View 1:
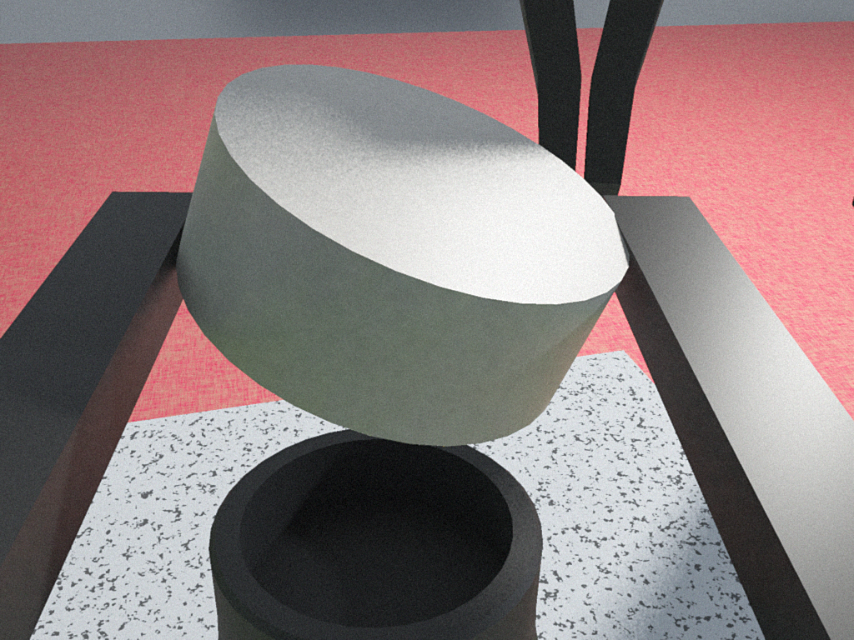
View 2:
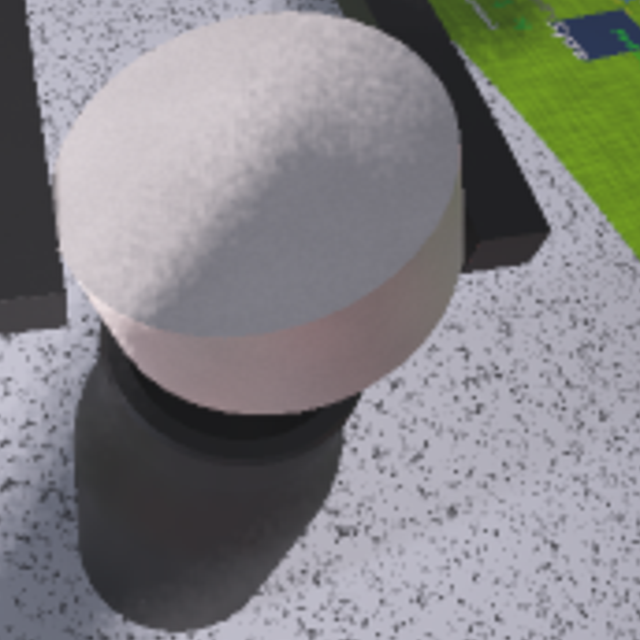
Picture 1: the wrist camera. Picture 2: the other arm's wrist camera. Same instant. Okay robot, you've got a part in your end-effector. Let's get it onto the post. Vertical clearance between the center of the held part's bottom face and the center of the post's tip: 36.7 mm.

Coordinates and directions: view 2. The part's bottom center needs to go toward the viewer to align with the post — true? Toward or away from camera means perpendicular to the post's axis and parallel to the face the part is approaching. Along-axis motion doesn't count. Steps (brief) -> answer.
View 2: bottom at [278, 246], post at [238, 335]
View 1: bottom at [375, 303], post at [377, 521]
Let g be the gap along the axis, d the offset away from view 2's camera, and s the offset to the right in view 2
s ≈ 2.1 mm
In view 2 it looks 14.8 mm out along the axis: 0.5 g + 0.87 d - 0.01 s = 14.8
In view 1 it looks 30.4 mm out along the axis: 0.74 g - 0.58 d + 0.33 s = 30.4
Solving: g = 36.9 mm, d = -4.2 mm
=> no

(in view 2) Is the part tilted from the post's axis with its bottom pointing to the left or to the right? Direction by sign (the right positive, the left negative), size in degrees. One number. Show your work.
Bottom at [278, 246]
20 mm back along its center line: [250, 163]
If it were straight, that would be at [302, 162]
The difference has a component of 49.7 px to the left
At about 7.37 px/mm, that's 49.7 / 7.37 = 6.7 mm
Its upper end leans asin(6.7 / 20) = 20° that way, so its bottom points to the right
=> 20
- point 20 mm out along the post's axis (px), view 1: [375, 418]
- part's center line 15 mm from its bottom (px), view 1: [411, 216]
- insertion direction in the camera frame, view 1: [-0.02, 0.87, 0.49]
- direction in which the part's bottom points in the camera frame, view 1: [-0.35, 0.77, 0.53]
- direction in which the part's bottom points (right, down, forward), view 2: [0.32, 0.58, 0.75]
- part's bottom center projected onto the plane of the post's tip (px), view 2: [243, 357]
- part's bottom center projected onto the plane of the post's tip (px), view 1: [377, 501]
